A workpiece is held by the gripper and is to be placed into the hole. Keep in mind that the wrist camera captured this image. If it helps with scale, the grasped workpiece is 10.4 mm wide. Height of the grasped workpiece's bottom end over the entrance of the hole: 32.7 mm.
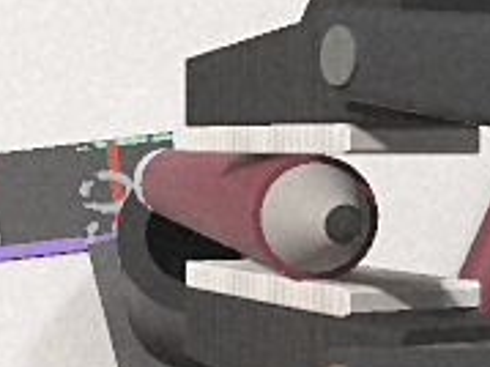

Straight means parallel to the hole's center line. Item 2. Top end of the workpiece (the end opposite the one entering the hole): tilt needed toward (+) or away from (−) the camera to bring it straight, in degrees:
-19°

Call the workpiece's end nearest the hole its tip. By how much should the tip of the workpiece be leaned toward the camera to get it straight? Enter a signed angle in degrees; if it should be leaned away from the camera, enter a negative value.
19°
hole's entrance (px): [195, 234]
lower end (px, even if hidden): [165, 181]
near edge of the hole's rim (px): [195, 283]
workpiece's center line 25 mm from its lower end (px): [184, 185]
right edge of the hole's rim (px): [246, 235]
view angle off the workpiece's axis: 7°
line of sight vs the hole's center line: 15°
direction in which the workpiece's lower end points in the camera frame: [-0.01, 0.00, 1.00]
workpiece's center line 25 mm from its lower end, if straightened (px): [163, 128]
